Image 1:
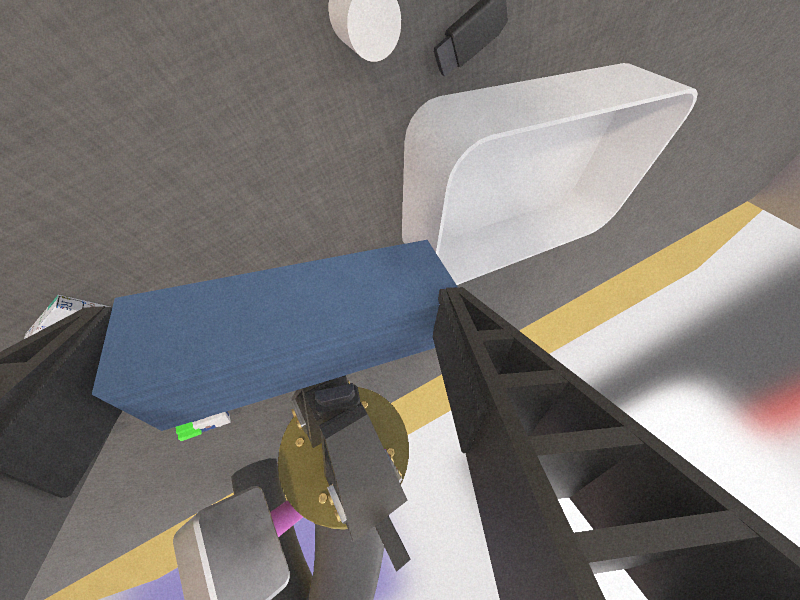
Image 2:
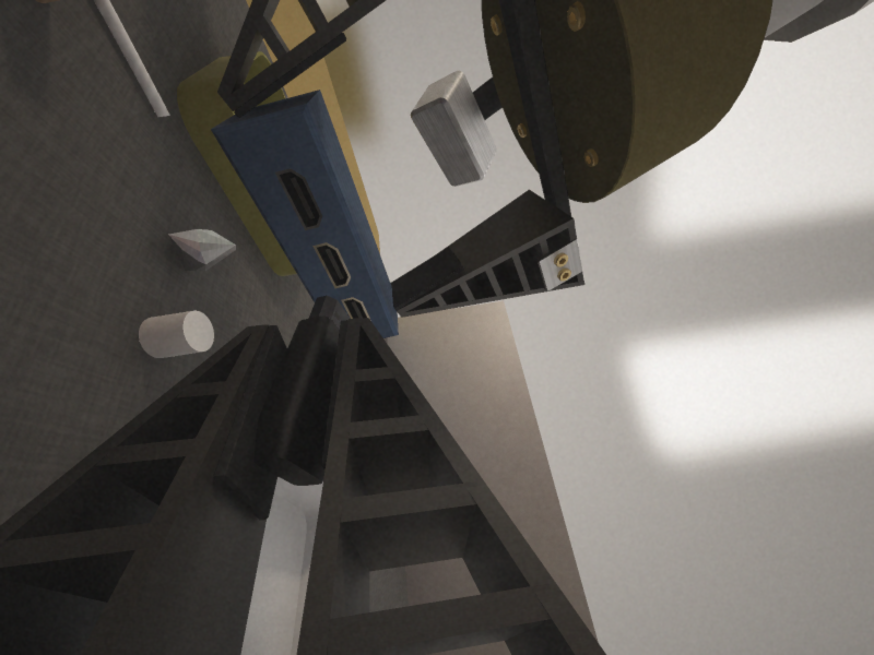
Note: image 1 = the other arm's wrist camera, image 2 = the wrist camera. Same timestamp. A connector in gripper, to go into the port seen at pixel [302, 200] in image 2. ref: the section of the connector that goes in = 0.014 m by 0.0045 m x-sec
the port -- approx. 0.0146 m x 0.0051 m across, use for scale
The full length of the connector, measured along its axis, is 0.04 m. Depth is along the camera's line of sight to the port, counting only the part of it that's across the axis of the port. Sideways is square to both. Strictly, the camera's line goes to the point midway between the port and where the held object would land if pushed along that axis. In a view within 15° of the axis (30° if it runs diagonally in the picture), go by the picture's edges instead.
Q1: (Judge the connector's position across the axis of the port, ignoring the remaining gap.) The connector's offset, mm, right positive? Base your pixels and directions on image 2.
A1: 16 mm
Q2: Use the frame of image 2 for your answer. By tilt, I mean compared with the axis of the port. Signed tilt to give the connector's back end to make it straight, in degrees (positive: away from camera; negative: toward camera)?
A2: -7°
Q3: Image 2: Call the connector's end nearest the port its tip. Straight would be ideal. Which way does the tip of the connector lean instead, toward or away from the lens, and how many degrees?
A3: Toward the lens, 7°
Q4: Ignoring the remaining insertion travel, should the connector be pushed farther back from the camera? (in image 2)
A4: No.
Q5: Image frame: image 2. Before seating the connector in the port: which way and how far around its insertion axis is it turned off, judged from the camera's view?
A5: counterclockwise 6°
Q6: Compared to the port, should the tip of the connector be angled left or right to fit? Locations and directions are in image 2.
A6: Left.
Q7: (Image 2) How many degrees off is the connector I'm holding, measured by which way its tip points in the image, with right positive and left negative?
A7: 5°
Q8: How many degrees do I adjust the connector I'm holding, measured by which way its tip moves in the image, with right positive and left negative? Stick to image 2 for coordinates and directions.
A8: -5°
